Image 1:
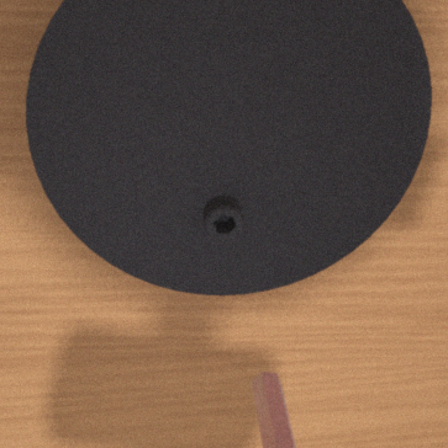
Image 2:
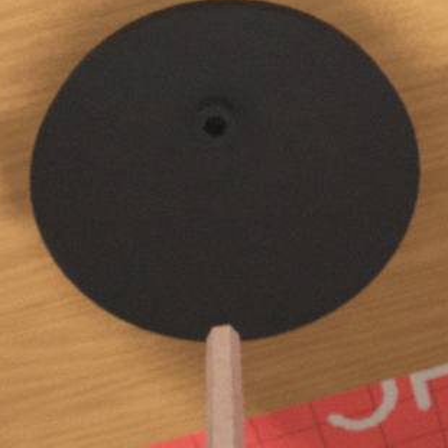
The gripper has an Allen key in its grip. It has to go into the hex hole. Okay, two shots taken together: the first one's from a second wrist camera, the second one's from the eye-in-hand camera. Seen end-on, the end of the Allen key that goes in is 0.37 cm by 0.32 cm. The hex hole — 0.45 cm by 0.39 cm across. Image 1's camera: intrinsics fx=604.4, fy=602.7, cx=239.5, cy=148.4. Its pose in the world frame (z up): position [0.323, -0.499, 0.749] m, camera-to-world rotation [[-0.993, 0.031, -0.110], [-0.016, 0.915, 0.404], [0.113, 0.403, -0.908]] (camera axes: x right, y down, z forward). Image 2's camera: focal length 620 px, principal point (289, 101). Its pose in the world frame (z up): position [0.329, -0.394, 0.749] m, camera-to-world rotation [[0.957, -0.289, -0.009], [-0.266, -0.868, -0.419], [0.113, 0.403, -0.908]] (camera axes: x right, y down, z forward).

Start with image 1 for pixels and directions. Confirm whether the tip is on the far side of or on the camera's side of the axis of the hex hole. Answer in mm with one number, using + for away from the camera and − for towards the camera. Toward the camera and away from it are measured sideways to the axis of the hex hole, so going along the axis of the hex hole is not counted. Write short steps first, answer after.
Image 1: tip at (266, 381), hex hole at (224, 224)
Image 2: tip at (222, 335), hex hole at (215, 126)
Let g be the gap along the axis, d the offset away from image 1's camera, and s the offset to the right in image 1
s ≈ 1.7 mm
In image 1 it looks 19.2 mm out along the axis: 0.52 g + 0.85 d - 0.01 s = 19.2
In image 2 it looks 23.6 mm out along the axis: 0.44 g - 0.8 d + 0.41 s = 23.6
Solving: g = 44.1 mm, d = -4.4 mm
Final answer: -4.4
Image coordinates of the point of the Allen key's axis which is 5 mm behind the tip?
(273, 415)
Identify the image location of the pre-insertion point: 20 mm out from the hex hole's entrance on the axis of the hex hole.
(236, 289)
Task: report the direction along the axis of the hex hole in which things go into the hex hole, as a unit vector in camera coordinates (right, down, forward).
[-0.11, -0.40, 0.91]
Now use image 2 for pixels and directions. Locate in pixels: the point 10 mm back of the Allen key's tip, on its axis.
(224, 411)
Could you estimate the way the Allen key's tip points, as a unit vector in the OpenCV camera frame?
[-0.11, -0.40, 0.91]
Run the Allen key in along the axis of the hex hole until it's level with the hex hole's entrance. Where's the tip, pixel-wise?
(218, 150)
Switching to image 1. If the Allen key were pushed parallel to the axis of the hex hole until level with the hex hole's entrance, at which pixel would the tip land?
(229, 202)
